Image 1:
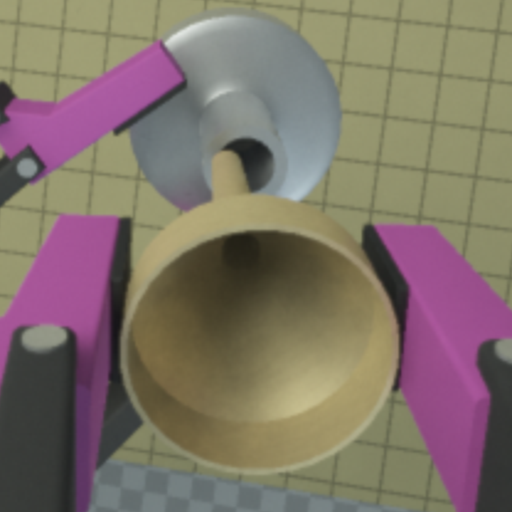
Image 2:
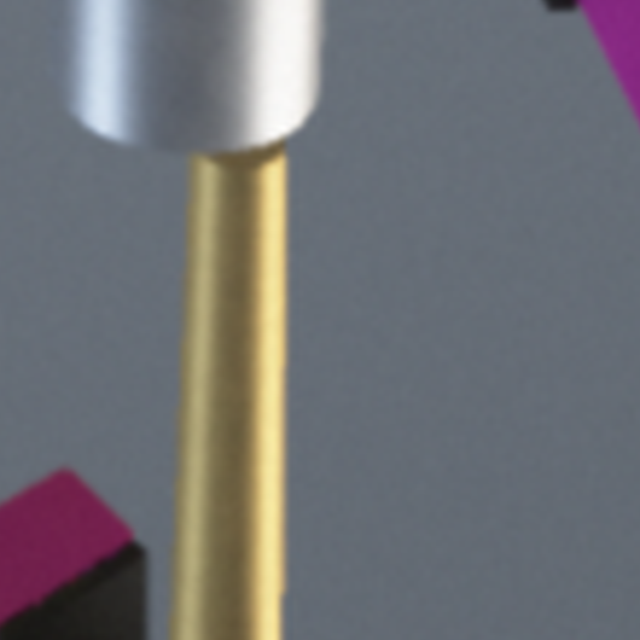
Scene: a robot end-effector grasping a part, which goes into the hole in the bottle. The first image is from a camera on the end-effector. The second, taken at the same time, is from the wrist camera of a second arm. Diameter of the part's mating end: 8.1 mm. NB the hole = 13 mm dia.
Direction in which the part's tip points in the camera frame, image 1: [0.00, -0.25, 0.97]
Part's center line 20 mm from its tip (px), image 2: [231, 392]
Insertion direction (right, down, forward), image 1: [0.00, -0.25, 0.97]
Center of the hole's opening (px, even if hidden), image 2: [183, 70]
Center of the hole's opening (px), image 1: [245, 165]
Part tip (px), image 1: [226, 165]
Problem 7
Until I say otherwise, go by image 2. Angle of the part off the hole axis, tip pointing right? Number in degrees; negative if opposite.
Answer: 0
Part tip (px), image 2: [238, 139]
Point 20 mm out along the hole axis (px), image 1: [253, 198]
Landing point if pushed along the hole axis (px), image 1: [225, 160]
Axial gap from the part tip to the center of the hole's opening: 3.4 mm
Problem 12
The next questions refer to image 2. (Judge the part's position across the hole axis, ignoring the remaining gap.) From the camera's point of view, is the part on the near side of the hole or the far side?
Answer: The near side.
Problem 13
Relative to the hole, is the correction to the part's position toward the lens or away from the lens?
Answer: Away from the lens
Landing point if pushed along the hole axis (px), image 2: [239, 95]
